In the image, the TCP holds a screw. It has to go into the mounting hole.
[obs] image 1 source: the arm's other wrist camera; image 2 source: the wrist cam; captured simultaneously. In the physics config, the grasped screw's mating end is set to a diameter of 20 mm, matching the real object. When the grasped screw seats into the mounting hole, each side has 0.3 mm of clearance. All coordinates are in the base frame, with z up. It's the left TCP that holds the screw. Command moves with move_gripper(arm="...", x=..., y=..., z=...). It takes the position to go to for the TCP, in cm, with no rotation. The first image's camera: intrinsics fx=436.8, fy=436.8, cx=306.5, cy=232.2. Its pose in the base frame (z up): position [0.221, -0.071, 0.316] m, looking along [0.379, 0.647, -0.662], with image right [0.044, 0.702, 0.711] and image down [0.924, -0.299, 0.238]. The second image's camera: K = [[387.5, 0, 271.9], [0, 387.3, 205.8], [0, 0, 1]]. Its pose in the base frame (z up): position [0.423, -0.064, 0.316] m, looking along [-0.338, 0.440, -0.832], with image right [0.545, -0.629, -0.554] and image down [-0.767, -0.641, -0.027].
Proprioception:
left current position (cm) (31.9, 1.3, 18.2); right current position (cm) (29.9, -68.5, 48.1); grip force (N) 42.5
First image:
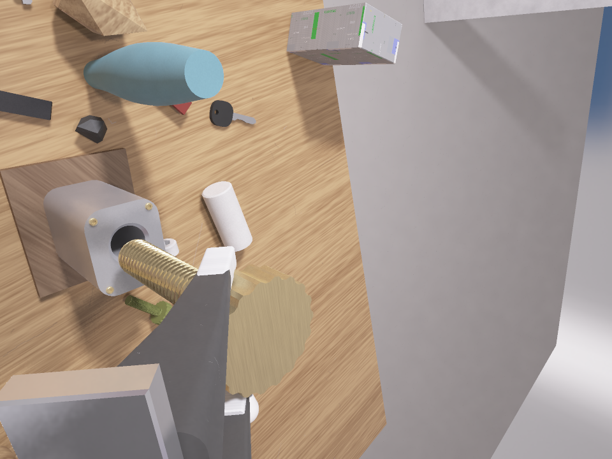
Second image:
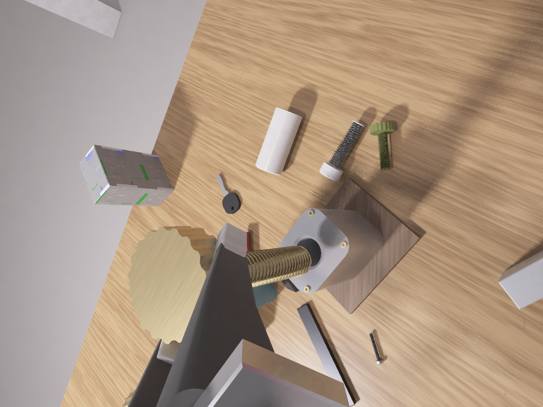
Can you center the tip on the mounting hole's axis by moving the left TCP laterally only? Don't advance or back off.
move_gripper(arm="left", x=31.9, y=1.9, z=18.2)
